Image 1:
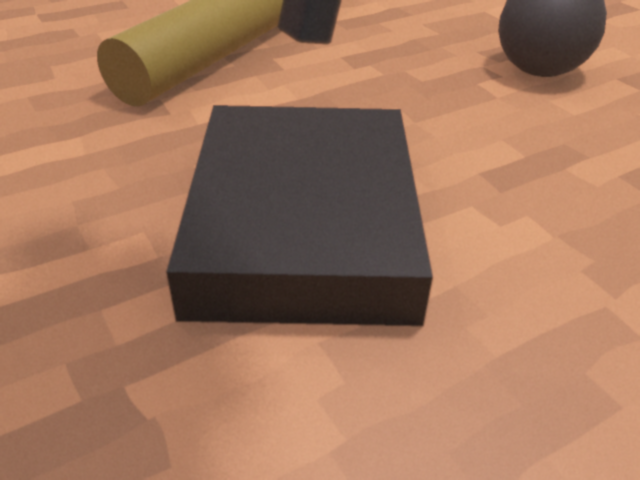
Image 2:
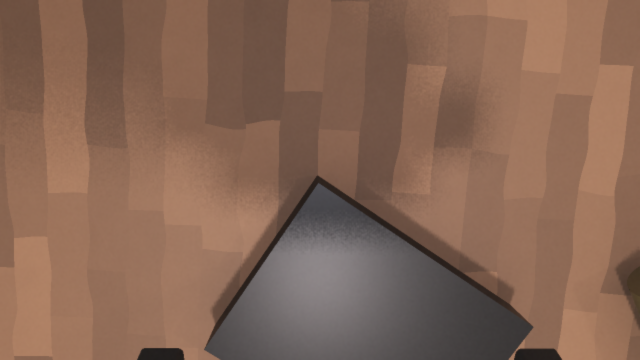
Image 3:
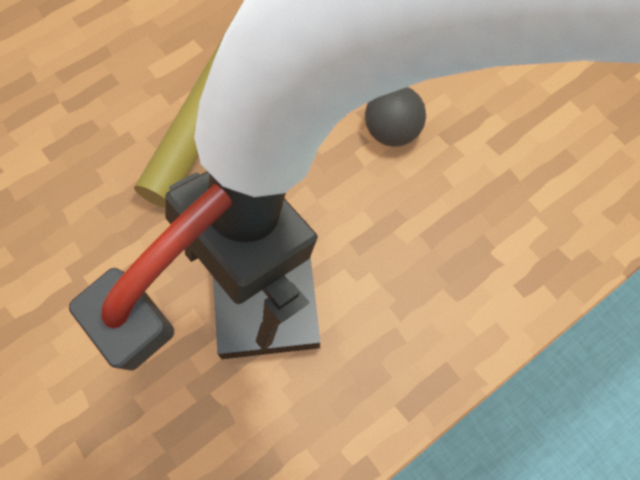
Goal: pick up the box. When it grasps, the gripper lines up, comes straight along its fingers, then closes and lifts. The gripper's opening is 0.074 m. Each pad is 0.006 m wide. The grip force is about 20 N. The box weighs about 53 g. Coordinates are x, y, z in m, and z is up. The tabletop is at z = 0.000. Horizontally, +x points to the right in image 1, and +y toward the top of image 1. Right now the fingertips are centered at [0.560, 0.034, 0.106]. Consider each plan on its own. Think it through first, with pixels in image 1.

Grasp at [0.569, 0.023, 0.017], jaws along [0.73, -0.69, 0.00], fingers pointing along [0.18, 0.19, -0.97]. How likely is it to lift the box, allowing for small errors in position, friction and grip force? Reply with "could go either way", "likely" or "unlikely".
Open fingertips: [191, 219] and [343, 326]
Their height above the table: 0.017 m
Way in: a finger hits the box at [185, 207].
Answer: unlikely

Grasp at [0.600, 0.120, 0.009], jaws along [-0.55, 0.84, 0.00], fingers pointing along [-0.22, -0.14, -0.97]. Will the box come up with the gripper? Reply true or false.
Open fingertips: [301, 104] and [393, 176]
Their height above the table: 0.009 m
Way in: a finger hits the box at [407, 147].
Answer: false
